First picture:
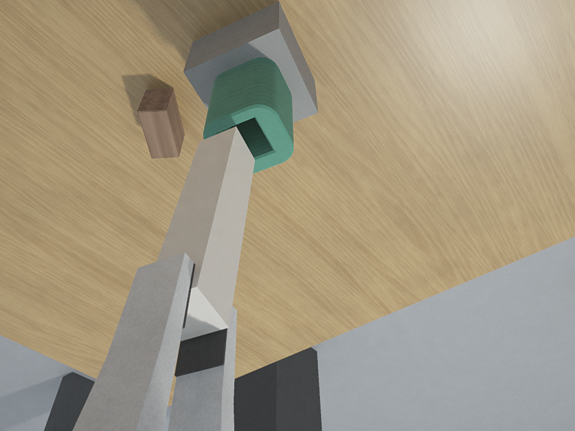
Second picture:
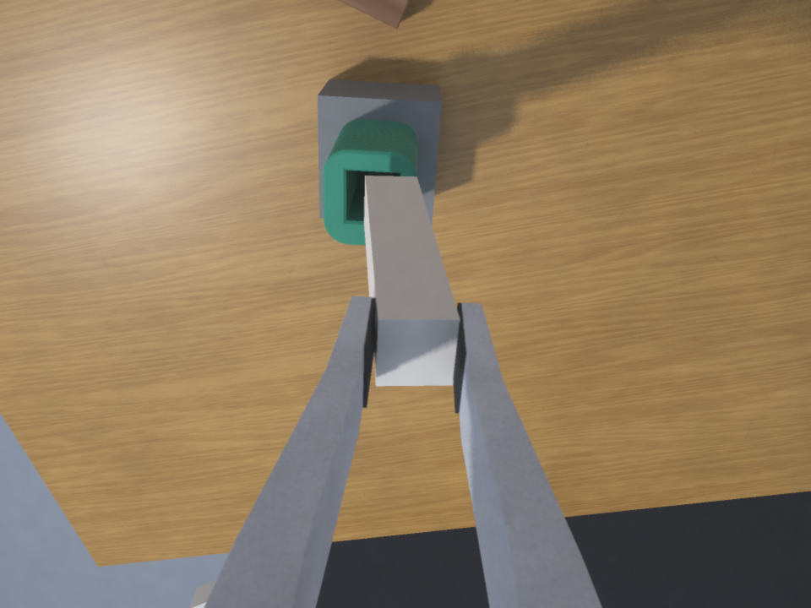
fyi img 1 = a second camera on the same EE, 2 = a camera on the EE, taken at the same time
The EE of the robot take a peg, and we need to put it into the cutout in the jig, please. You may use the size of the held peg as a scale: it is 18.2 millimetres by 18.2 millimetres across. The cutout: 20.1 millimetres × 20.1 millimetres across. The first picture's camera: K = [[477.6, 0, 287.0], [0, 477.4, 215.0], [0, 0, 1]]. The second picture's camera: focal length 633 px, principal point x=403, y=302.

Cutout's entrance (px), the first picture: x=245, y=142
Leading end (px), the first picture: x=227, y=150
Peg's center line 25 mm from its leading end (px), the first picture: x=219, y=181
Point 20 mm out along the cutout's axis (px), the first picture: x=242, y=169
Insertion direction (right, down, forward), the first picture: [-0.01, -0.69, 0.73]
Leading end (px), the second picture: x=390, y=200
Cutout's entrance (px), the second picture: x=372, y=198
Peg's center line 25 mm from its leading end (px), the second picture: x=395, y=229
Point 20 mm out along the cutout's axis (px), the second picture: x=368, y=217
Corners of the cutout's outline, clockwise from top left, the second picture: x=346, y=170, x=400, y=173, x=397, y=224, x=345, y=221
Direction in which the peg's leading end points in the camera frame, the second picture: [-0.08, -0.50, 0.86]
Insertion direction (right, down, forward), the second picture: [0.03, -0.49, 0.87]
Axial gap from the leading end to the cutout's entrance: 13.1 mm
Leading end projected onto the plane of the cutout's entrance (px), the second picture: x=391, y=188
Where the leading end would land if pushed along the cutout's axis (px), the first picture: x=229, y=134
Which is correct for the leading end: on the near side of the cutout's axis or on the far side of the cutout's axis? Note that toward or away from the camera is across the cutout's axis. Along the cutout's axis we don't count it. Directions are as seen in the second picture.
Near side
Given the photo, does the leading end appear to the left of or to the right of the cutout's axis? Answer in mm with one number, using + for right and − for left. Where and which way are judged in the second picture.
6.5
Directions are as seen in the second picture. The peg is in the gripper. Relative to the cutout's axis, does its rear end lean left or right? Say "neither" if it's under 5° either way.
Right
